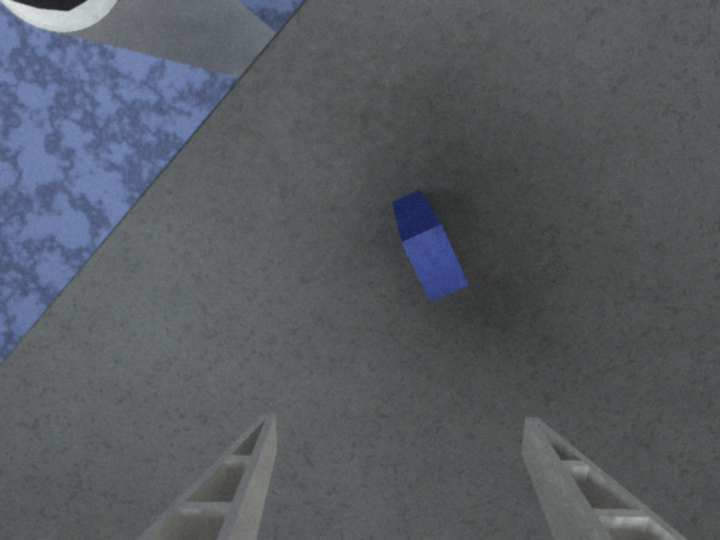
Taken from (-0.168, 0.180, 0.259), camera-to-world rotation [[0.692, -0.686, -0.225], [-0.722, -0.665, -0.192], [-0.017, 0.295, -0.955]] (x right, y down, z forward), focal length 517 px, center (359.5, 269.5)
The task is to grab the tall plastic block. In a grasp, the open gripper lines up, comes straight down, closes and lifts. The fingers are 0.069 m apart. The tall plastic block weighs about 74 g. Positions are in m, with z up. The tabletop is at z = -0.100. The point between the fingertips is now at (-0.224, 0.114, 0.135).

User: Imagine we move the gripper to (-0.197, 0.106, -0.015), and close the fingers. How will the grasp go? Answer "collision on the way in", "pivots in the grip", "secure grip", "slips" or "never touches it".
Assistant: secure grip

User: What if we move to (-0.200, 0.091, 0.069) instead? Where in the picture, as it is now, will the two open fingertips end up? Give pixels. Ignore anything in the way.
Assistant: (386, 332) and (559, 335)

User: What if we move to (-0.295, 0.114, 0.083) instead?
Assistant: (184, 463) and (353, 466)
